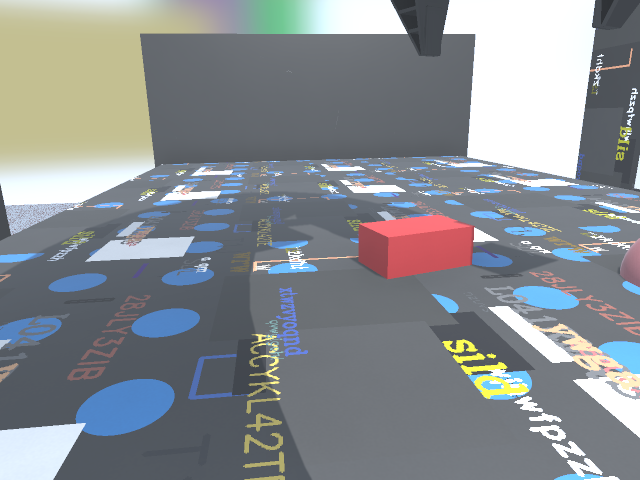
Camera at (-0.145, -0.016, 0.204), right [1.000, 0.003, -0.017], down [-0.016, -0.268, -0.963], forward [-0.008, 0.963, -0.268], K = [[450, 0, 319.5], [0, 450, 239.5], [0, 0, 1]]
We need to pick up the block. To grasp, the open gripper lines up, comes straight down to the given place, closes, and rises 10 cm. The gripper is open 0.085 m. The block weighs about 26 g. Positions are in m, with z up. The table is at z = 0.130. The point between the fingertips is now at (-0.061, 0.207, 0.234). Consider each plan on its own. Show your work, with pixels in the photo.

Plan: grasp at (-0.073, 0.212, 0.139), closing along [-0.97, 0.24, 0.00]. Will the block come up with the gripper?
Open fingertips: (380, 237) and (549, 245)
Their height above the table: 0.009 m
Way in: clear.
The fingers overlap it by 0.011 m from their tips.
They meet a corner or a slope.
That's too steep for friction to hold.
Answer: No

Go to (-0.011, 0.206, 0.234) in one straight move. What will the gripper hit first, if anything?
Path of the gripper's tip: (502, 44) to (614, 41)
Height above the table: 0.104 m to 0.104 m
Nothing is in the way.
Answer: Nothing

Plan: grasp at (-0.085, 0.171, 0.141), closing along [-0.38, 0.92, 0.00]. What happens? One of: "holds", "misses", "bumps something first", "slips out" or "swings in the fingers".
Open fingertips: (407, 239) and (540, 296)
Their height above the table: 0.011 m
Way in: a finger hits the block at (397, 222).
Answer: bumps something first

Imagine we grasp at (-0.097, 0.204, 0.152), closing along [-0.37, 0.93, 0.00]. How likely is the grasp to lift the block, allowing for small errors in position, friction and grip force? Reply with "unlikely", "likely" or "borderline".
Open fingertips: (377, 205) and (475, 240)
Their height above the table: 0.022 m
Way in: clear.
Between the pads: nothing. They close 0.002 m short of it.
Answer: unlikely

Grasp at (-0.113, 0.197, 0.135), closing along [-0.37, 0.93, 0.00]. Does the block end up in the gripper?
Open fingertips: (352, 237) and (441, 286)
Their height above the table: 0.005 m
Way in: clear.
The fingers overlap it by 0.015 m from their tips.
Width at the pads: 0.029 m
Once gripped, the pads press on it head-on.
Weight: about 26 g
Center of mass: (414, 244), 0.015 m horizontally from the middle of where it's gripped
The pads can hold that.
Answer: Yes
